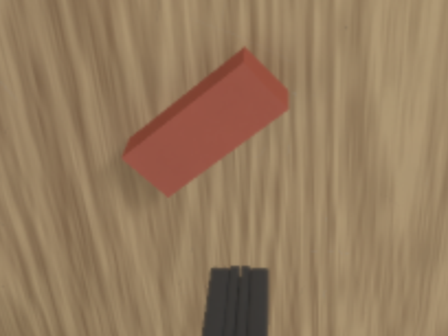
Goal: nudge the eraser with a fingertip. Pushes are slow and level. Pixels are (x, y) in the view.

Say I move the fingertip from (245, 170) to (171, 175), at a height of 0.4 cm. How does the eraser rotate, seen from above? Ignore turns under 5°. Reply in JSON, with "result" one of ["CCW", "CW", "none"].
{"result": "CW"}
